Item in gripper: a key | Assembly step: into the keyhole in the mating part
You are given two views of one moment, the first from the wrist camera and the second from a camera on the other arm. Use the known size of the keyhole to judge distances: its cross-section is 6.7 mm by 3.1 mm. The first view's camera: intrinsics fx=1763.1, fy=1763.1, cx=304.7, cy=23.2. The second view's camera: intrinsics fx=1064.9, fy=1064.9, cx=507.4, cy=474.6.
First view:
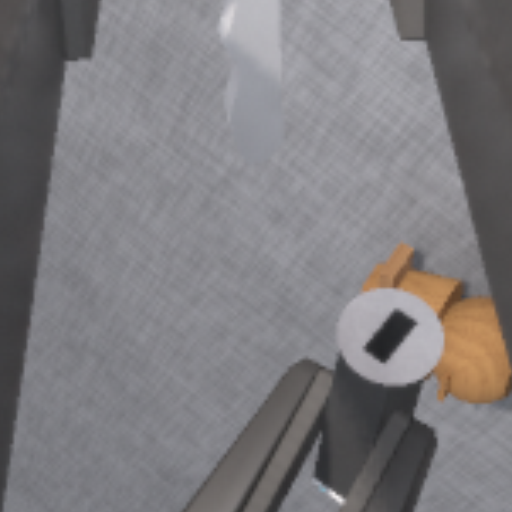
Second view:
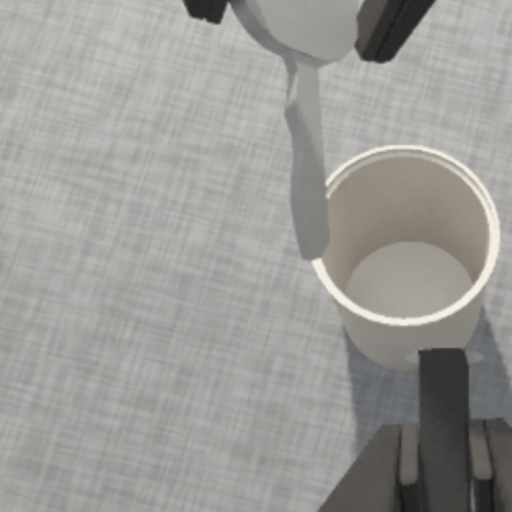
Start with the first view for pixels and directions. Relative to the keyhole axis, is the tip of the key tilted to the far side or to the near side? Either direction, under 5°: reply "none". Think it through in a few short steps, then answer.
If it were straight, the key would be seen about 34° from end-on
It's seen about 32° from end-on
Its rear end leans 34 - 32 = 2° to the near side, so its tip points to the far side
Answer: none

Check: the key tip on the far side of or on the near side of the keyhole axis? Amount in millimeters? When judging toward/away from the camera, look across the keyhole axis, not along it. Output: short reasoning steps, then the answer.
The first view: tip at (253, 154), keyhole at (390, 336)
The second view: tip at (311, 258), keyhole at (444, 357)
Let g be the gap along the axis, d the offset away from the first view's camera, and s the offset to the right in the first view
s ≈ -18.1 mm
In the first view it looks 14.9 mm out along the axis: 0.49 g + 0.87 d + 0.08 s = 14.9
In the second view it looks 15.6 mm out along the axis: 0.97 g - 0.22 d - 0.09 s = 15.6
Solving: g = 16.6 mm, d = 9.5 mm
Answer: Far side, 9.5 mm

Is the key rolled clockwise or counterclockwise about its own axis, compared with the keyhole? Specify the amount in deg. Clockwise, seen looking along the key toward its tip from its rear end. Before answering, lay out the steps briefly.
Across its tip, its midline runs from (245, 156) to (261, 152)
Matched to the keyhole, that would run from (248, 160) to (258, 148)
So it's rolled about 37° clockwise
Answer: Clockwise, 37°

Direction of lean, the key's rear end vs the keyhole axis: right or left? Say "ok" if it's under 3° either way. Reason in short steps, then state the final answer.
Tip at (253, 154)
20 mm back along its center line: (247, 47)
If it were straight, that would be at (265, 41)
The difference has a component of 16.5 px left
At about 10.11 px/mm, that's 16.5 / 10.11 = 1.6 mm
Its rear end leans asin(1.6 / 20) = 5° that way, so its tip points right
Answer: Left
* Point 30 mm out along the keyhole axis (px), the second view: (440, 171)
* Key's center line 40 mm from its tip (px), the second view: (294, 9)
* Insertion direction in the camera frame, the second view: [0.02, 0.99, -0.12]
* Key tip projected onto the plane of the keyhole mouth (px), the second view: (312, 361)
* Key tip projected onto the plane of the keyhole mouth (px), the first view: (245, 234)

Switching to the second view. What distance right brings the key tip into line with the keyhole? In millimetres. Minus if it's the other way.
20.3

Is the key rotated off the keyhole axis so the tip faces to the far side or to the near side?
Far side
